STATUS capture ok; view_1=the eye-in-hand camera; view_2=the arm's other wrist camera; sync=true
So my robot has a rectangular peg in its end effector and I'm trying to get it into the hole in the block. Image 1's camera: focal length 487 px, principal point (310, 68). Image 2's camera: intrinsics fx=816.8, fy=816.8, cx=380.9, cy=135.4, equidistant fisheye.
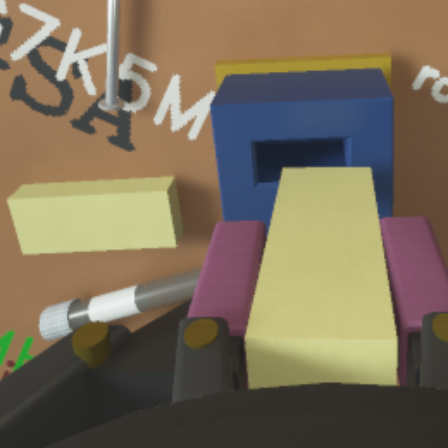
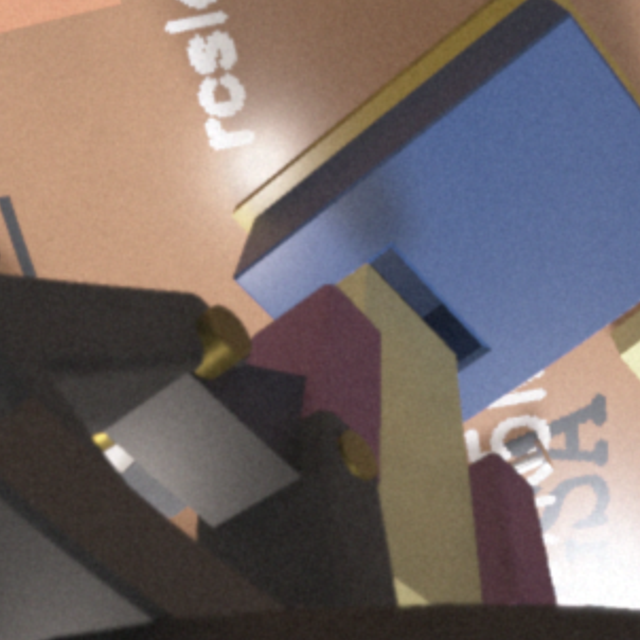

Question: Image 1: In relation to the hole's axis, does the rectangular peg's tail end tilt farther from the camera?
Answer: no

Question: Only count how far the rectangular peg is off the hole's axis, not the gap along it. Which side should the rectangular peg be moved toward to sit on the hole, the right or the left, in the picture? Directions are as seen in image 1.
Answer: left

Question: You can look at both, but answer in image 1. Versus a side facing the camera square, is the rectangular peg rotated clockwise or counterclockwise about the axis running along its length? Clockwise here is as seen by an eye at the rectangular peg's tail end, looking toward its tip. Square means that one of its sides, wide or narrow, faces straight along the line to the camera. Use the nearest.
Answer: counterclockwise

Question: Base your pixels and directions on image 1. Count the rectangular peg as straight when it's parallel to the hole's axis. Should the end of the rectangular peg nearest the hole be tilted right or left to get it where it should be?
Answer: left

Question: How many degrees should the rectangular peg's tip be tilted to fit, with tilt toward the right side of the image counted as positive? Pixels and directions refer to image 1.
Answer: -2°
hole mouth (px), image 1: (301, 162)
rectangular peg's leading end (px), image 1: (327, 184)
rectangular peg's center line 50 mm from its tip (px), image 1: (321, 364)
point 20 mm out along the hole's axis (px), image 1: (299, 208)
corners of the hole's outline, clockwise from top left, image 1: (254, 144), (347, 140), (348, 181), (258, 184)
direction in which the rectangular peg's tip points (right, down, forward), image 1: [0.05, -0.26, 0.96]
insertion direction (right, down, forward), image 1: [0.00, -0.30, 0.95]
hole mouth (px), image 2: (410, 322)
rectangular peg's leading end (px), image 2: (388, 326)
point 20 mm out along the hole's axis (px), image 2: (414, 396)
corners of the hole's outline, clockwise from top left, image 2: (333, 293), (391, 249), (484, 349), (427, 387)
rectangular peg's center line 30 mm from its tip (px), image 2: (387, 473)
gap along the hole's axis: 9.8 mm
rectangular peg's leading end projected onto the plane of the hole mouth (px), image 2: (388, 294)
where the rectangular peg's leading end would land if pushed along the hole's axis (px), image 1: (325, 164)

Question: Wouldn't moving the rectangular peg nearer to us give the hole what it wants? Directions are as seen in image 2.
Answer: No

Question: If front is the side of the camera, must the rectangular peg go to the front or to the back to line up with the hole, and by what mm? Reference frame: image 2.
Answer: To the back, 5.2 mm.

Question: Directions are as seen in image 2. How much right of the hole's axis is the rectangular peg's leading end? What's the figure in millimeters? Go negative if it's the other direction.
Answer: -3.2

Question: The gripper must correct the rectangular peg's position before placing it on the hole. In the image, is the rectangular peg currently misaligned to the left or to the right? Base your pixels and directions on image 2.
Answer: To the left
